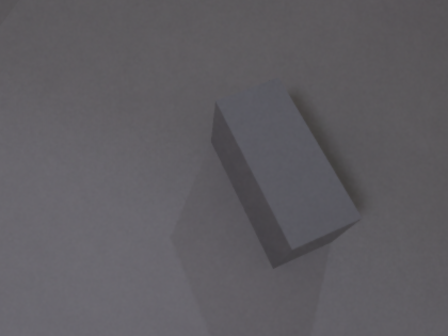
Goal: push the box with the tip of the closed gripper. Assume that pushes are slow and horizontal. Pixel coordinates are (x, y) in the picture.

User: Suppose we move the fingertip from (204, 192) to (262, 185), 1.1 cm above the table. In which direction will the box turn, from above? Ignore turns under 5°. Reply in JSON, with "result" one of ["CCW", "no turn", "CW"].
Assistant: {"result": "no turn"}
